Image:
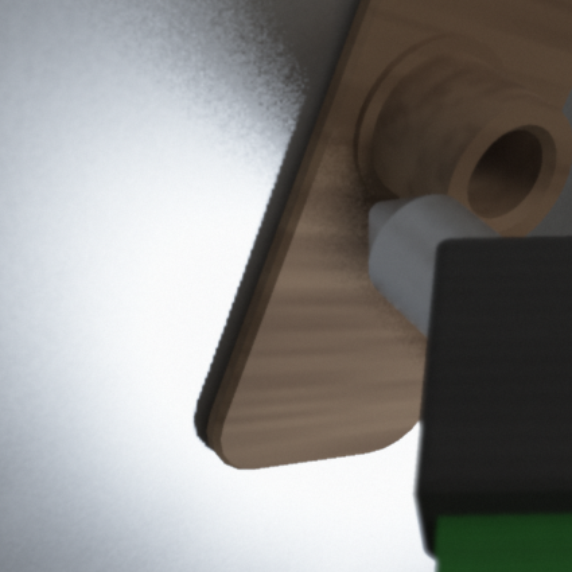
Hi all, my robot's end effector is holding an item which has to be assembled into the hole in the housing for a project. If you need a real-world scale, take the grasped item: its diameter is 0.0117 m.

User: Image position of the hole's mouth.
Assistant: (512, 179)
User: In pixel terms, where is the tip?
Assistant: (379, 212)
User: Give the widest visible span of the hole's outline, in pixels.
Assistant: 99 px
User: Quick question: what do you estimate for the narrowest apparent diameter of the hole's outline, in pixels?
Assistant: 61 px
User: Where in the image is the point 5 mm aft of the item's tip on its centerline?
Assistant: (407, 237)
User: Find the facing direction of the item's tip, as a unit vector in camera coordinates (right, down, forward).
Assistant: [-0.65, -0.54, 0.54]
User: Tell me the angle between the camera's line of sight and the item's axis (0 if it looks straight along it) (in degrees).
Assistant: 46.5 degrees
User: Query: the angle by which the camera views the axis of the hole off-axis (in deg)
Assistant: 52.0 degrees
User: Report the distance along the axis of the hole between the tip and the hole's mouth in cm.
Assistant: 0.64 cm
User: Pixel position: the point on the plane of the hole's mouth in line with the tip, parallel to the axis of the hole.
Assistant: (343, 183)
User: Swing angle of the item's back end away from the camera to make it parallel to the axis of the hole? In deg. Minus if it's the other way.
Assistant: 1.1
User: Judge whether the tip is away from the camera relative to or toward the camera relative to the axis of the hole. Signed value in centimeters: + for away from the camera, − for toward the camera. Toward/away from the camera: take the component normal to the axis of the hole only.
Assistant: -2.23
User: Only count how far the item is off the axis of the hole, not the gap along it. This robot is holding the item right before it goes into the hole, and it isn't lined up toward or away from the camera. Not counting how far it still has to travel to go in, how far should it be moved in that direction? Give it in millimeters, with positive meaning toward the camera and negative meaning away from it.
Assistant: -22.3 mm
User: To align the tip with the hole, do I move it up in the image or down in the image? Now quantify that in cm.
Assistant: up, 1.16 cm
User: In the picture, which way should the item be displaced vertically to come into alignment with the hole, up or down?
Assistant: Up
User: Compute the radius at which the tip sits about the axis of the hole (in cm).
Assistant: 2.52 cm
